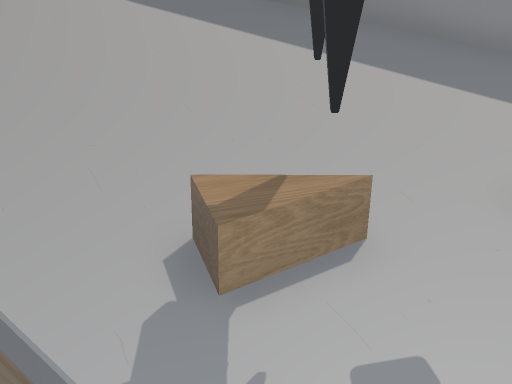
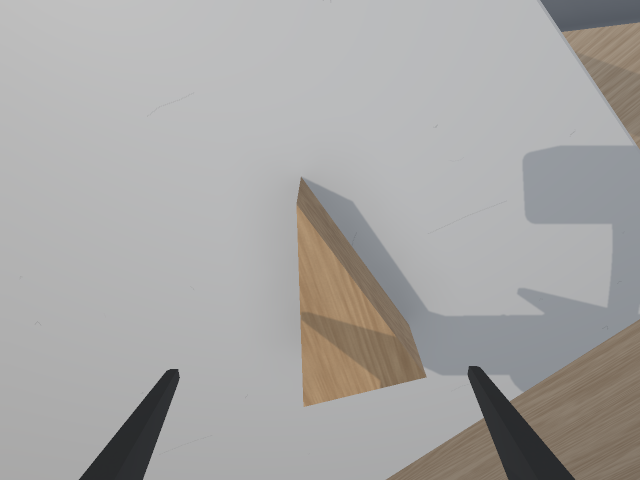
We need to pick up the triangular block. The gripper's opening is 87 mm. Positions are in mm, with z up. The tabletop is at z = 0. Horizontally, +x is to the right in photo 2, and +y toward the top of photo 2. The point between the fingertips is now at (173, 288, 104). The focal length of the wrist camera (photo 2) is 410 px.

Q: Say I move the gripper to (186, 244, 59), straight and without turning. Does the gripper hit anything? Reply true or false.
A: false
